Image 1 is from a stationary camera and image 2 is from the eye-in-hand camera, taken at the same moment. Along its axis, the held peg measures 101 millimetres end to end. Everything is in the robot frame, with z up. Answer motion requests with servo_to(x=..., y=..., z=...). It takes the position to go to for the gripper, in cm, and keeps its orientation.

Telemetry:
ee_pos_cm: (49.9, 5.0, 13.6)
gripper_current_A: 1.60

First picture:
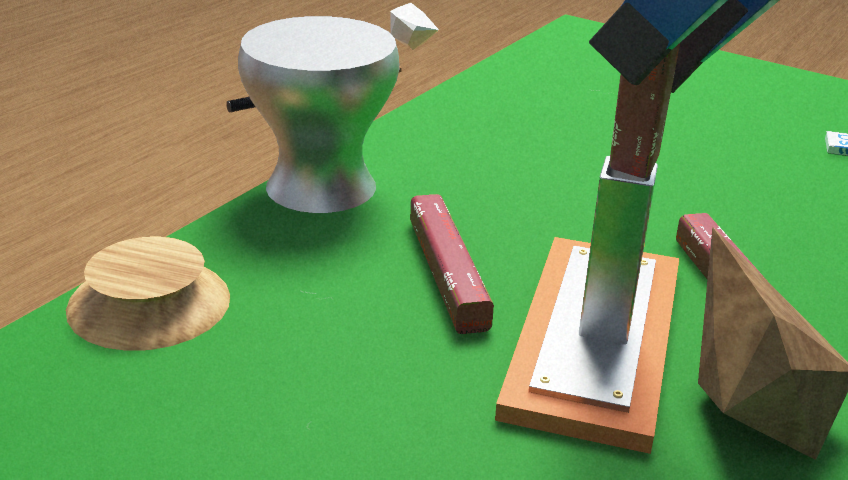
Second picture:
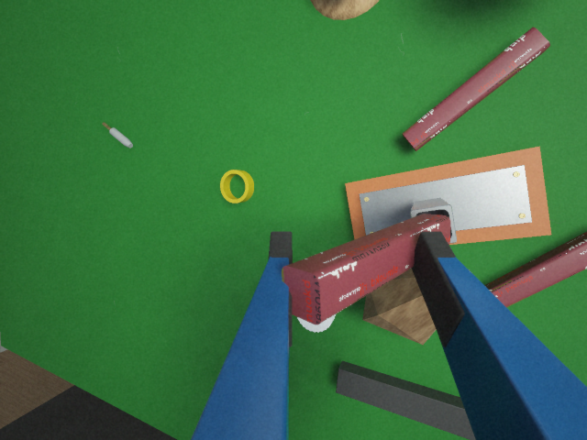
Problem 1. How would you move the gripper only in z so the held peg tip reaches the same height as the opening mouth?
servo_to(x=49.9, y=5.0, z=13.0)

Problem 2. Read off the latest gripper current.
1.60 A
